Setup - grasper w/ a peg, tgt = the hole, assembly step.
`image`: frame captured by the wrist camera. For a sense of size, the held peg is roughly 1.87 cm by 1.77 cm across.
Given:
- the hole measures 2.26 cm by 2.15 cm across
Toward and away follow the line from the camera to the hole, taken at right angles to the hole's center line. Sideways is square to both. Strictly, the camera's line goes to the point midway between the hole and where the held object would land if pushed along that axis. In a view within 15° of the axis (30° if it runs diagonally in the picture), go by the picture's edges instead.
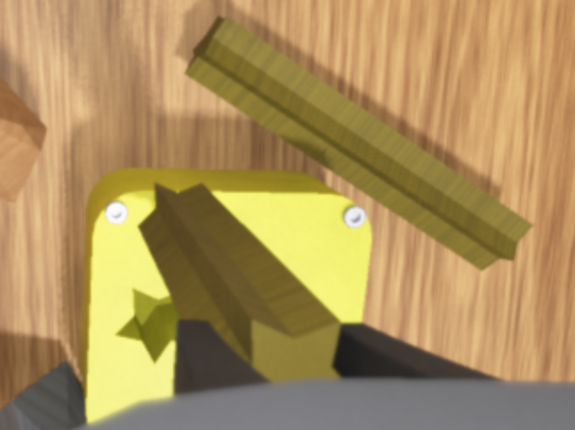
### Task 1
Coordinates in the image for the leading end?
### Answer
[176, 214]

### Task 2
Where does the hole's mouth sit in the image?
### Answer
[157, 322]

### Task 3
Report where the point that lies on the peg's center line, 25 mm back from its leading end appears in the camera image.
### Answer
[193, 238]

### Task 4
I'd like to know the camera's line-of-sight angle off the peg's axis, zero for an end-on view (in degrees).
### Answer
15

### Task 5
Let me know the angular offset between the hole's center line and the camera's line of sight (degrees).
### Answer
21

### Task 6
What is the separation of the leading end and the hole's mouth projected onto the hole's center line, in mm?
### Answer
11

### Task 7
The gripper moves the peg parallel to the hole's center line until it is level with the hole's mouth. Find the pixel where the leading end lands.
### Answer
[169, 204]

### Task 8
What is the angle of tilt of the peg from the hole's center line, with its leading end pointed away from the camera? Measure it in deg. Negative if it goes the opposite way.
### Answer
+1

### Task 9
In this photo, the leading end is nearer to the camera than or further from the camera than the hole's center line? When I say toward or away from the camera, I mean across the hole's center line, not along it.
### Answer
nearer

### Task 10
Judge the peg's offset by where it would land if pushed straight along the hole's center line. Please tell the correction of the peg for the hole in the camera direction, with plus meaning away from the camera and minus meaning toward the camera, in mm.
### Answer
+27 mm
